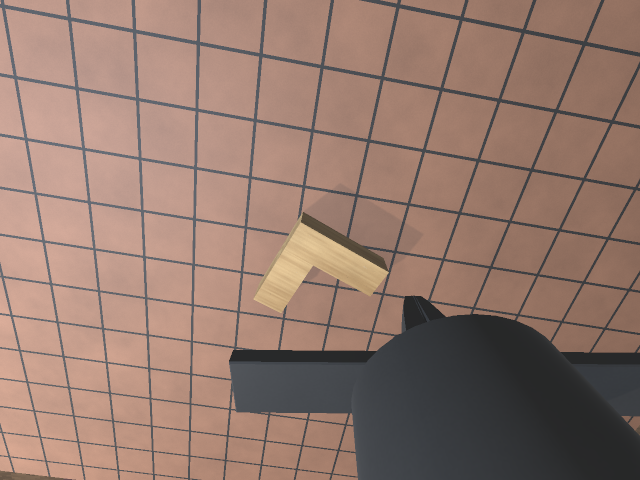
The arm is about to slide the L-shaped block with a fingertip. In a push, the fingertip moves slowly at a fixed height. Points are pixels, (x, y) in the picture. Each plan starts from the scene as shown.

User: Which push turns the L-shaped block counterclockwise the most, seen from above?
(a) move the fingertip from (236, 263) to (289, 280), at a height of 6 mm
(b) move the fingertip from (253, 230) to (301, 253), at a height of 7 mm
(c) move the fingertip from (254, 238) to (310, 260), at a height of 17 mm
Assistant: (a)

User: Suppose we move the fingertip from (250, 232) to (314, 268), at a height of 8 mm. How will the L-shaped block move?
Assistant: It slides, and turns counterclockwise by about 20° (seen from above).

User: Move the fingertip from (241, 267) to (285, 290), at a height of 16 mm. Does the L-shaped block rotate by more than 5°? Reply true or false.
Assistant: true

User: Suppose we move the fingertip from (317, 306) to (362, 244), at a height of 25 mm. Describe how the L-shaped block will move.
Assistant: It slides, and turns counterclockwise by about 40° (seen from above).

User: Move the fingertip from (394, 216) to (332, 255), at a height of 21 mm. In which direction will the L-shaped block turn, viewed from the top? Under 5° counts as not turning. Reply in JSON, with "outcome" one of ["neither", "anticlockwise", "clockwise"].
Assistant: {"outcome": "neither"}

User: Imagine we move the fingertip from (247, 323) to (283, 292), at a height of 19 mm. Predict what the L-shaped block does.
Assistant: It slides along with almost no turn.
